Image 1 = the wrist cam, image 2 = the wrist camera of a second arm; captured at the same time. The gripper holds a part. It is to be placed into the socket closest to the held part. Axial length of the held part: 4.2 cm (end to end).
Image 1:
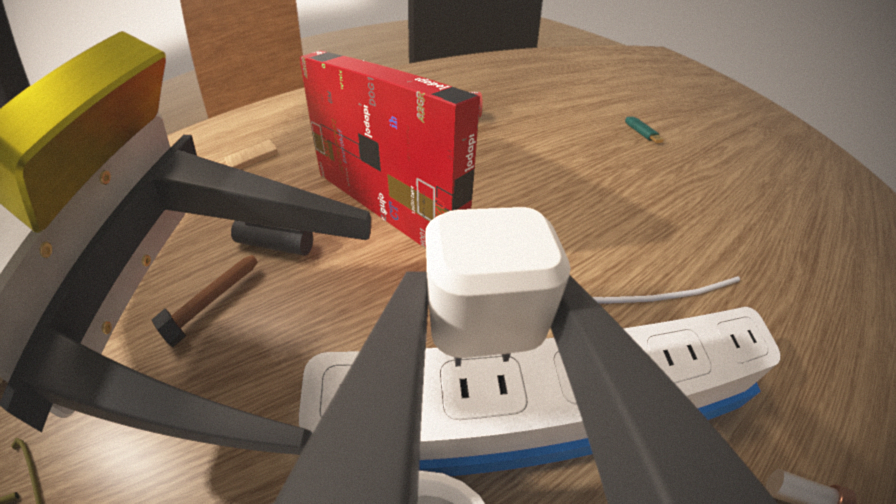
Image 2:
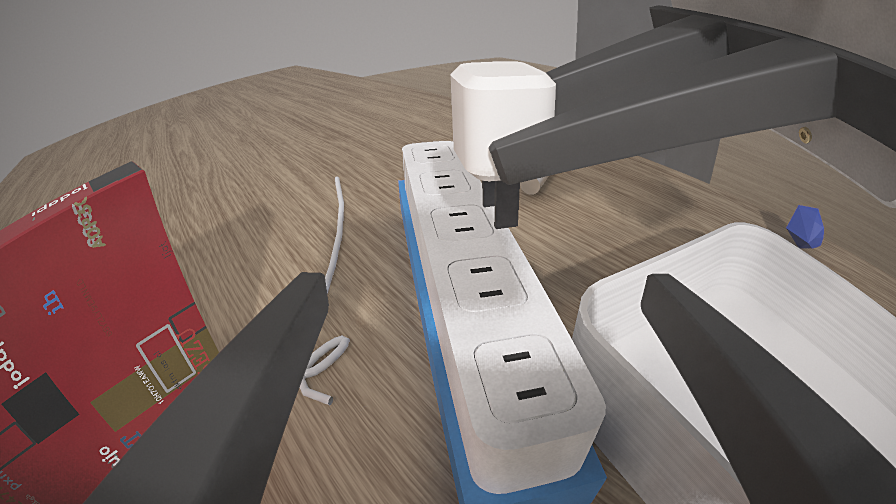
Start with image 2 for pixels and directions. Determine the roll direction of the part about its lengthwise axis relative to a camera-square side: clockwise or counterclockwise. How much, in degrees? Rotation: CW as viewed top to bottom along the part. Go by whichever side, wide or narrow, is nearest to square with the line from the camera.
17° counterclockwise
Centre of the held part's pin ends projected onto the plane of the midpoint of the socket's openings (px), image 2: (495, 287)
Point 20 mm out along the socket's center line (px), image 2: (487, 228)
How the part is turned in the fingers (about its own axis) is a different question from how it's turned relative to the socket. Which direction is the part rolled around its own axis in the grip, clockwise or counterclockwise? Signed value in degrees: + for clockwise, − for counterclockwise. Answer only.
-6
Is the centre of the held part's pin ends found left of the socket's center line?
No
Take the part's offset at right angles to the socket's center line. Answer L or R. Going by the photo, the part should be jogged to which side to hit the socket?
L
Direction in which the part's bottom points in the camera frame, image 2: [0.04, 0.82, 0.57]
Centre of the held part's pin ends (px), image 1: (480, 354)
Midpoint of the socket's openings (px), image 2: (486, 281)
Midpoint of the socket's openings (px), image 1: (483, 386)
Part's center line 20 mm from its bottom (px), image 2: (500, 149)
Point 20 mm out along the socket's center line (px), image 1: (490, 357)
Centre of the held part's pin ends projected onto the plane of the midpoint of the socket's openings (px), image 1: (472, 393)
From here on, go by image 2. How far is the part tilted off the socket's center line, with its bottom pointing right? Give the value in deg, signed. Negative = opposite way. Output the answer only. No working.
1
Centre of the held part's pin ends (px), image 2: (499, 216)
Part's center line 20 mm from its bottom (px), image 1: (487, 309)
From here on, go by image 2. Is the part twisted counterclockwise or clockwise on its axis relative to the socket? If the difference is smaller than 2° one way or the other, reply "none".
none
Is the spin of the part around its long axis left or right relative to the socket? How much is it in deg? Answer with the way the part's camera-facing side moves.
1° right
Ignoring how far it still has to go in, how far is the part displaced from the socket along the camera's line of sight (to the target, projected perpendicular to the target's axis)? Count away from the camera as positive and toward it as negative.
-3.1 mm
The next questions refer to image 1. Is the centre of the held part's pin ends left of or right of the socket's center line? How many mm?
2.9 mm left
